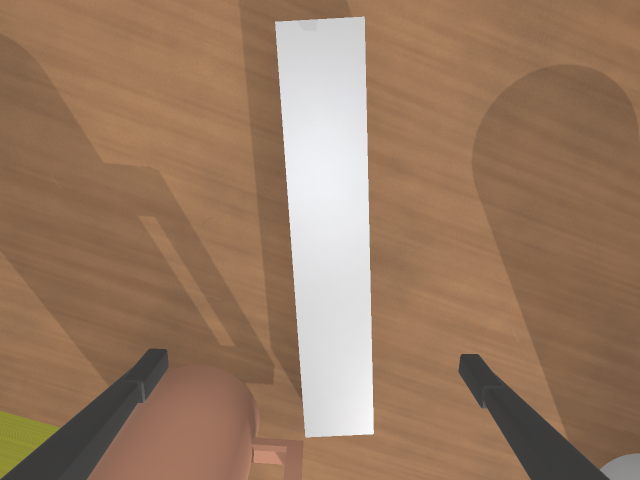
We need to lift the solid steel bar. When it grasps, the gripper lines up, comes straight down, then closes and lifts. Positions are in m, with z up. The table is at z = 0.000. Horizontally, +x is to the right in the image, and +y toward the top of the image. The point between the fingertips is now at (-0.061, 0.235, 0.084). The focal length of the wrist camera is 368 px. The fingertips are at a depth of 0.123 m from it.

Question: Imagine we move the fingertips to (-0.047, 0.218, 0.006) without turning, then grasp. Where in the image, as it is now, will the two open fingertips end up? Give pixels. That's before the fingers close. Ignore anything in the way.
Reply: (253, 308) and (428, 311)

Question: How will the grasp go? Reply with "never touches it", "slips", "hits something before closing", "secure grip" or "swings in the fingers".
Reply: swings in the fingers
